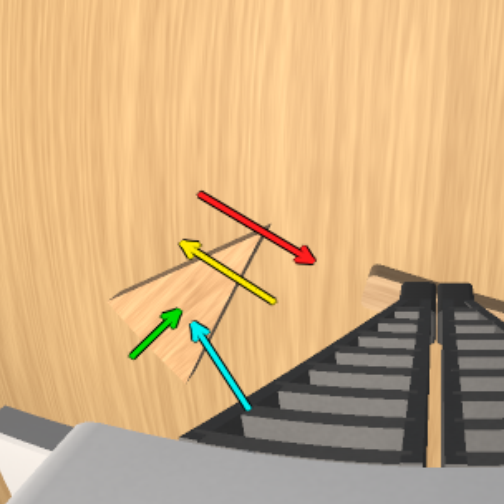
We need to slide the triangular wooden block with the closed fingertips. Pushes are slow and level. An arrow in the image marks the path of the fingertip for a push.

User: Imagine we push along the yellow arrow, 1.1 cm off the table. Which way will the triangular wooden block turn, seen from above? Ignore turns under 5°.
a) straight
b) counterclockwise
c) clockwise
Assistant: b
